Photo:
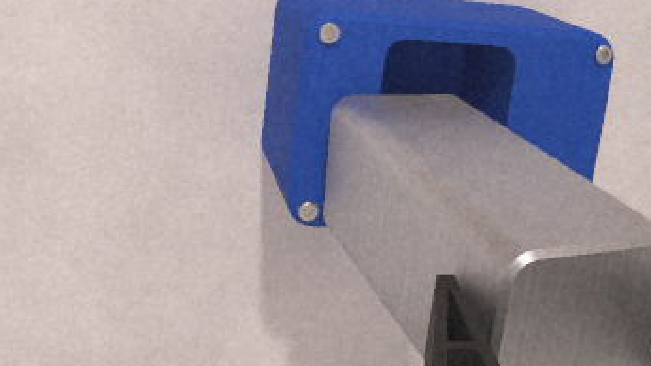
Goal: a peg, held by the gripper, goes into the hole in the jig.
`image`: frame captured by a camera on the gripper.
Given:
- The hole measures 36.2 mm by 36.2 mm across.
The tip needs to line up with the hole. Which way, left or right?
Right

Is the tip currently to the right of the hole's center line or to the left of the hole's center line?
Left

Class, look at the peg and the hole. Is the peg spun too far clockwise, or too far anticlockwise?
anticlockwise

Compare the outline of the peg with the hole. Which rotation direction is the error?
Counterclockwise

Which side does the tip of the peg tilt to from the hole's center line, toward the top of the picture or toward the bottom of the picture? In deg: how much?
2° up

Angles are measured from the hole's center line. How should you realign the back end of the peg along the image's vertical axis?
Tilt it up

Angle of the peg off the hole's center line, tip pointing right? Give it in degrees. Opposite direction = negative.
-5

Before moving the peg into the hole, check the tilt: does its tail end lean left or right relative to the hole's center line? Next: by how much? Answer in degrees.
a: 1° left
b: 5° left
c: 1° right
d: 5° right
d

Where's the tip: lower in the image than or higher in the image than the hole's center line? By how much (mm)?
11.7 mm lower

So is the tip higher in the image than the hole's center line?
No
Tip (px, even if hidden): [393, 161]
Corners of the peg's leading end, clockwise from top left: [335, 98], [459, 97], [444, 218], [324, 225]
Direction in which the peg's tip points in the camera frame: [-0.22, -0.20, 0.96]
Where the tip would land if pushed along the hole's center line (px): [389, 157]
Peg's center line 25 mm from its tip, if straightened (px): [422, 196]
